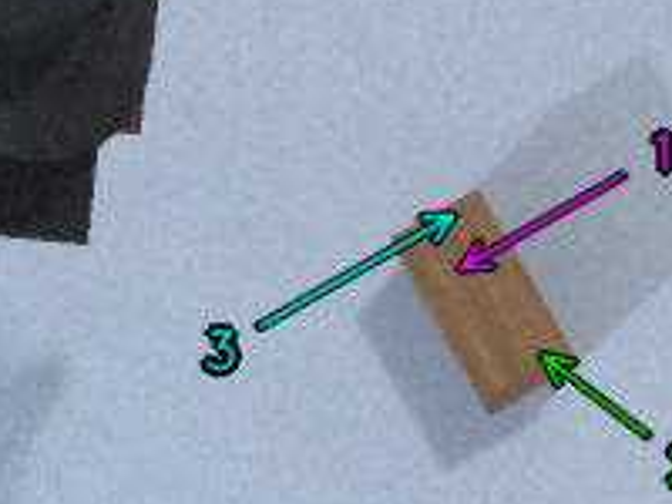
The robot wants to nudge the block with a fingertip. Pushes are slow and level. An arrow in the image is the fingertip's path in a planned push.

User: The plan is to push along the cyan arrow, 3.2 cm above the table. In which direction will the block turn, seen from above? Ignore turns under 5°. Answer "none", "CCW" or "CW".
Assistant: CW
